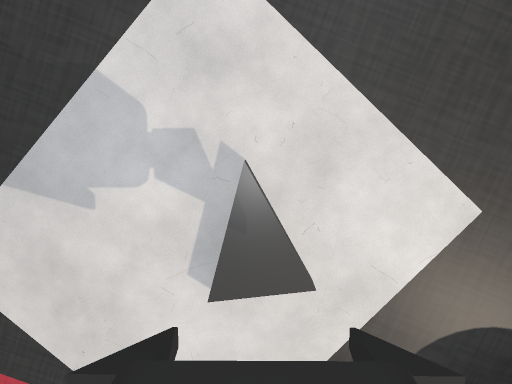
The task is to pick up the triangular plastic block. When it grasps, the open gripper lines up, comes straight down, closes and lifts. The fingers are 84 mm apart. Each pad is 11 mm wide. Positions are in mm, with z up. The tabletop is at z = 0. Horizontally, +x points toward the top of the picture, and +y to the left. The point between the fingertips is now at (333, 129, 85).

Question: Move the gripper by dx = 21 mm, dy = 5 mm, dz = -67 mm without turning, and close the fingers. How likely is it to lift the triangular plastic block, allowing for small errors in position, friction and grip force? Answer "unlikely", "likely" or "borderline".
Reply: borderline

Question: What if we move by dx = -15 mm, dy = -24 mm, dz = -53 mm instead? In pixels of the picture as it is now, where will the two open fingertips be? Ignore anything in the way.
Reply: (234, 313) and (363, 313)

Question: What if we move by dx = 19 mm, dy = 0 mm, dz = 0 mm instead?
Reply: (177, 301) and (350, 301)

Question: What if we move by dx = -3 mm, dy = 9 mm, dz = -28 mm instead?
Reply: (175, 314) and (321, 314)

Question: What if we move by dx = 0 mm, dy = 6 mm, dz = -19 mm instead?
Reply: (177, 316) and (329, 317)

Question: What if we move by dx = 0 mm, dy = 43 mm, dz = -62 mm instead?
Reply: (137, 284) and (260, 284)

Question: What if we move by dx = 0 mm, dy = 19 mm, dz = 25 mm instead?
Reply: (119, 370) and (320, 371)
